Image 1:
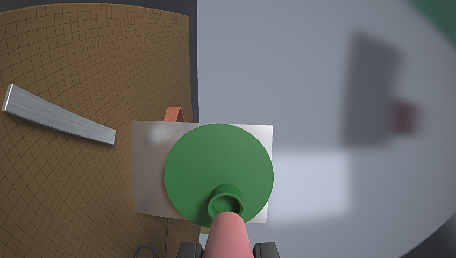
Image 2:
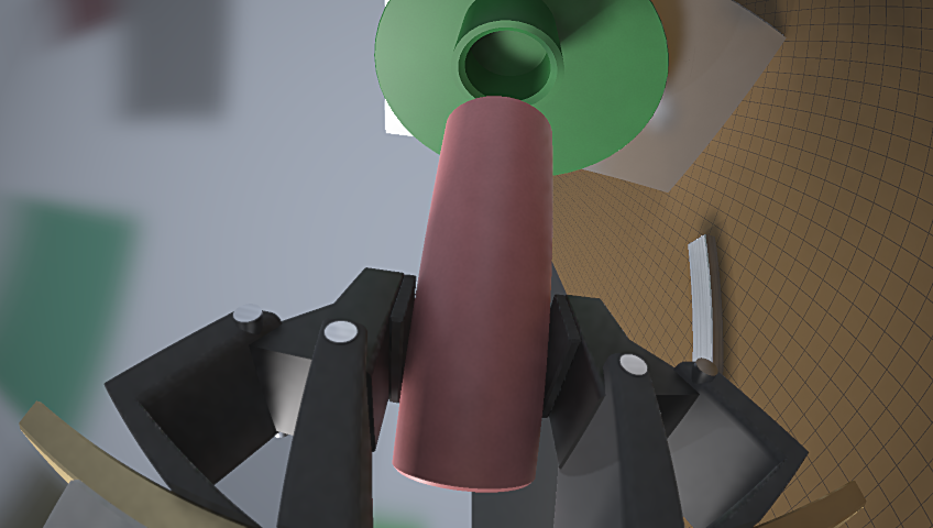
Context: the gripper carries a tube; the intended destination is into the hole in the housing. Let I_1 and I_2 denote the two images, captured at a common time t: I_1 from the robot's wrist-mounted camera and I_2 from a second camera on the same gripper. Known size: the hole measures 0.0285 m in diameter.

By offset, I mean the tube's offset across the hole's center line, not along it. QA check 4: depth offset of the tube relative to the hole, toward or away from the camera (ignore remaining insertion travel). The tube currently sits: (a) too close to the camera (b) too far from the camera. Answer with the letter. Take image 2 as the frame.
a

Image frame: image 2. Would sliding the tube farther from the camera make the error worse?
No

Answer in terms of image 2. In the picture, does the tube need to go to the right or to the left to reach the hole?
It needs to go to the right.

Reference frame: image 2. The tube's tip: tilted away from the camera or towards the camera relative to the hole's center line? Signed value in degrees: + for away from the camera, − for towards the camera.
-9

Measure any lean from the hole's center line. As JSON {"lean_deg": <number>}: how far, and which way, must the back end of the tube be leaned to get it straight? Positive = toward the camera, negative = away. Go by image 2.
{"lean_deg": 9}

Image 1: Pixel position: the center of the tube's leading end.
x=228, y=227

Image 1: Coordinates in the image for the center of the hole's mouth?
x=226, y=209

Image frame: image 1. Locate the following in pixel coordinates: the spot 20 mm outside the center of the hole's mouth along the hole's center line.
x=226, y=218

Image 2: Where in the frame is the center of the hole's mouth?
x=507, y=70

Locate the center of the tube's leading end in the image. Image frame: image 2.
x=498, y=134

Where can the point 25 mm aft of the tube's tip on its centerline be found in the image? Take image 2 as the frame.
x=490, y=219

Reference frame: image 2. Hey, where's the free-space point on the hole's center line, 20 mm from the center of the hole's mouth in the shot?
x=505, y=105

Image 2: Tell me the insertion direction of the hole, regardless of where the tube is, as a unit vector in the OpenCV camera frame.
[0.11, -0.87, 0.48]

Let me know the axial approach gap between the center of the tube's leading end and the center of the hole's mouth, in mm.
35

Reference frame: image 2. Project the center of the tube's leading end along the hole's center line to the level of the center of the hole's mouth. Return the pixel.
x=503, y=68

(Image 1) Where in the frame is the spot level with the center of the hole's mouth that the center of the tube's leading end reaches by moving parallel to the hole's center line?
x=227, y=210

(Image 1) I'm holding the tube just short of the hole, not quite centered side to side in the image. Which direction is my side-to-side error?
Rightward.

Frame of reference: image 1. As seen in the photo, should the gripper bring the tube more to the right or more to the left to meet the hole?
It should bring it more to the left.
